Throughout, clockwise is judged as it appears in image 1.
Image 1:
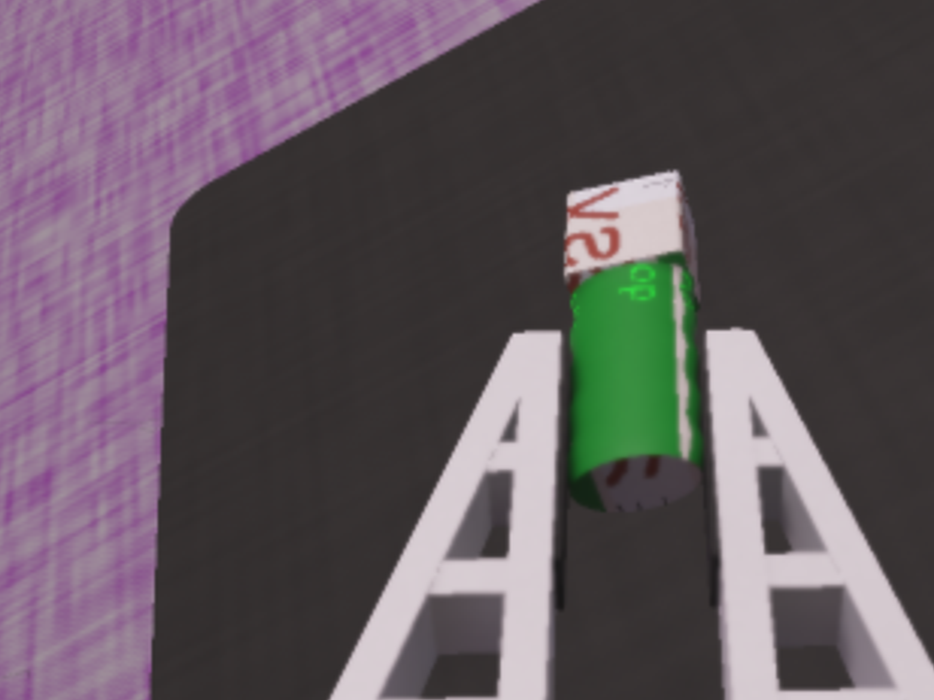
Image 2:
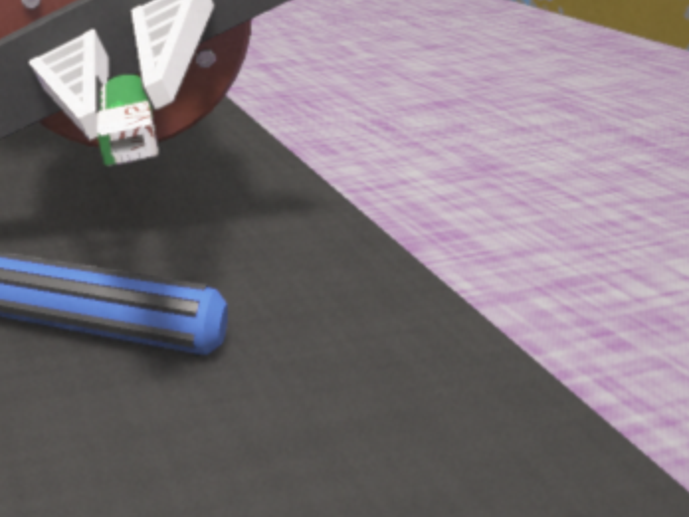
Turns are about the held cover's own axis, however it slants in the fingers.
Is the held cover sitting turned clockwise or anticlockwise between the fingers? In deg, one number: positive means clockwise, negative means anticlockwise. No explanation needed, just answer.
-14
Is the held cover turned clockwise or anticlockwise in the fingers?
Anticlockwise
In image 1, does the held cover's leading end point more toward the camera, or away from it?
Away
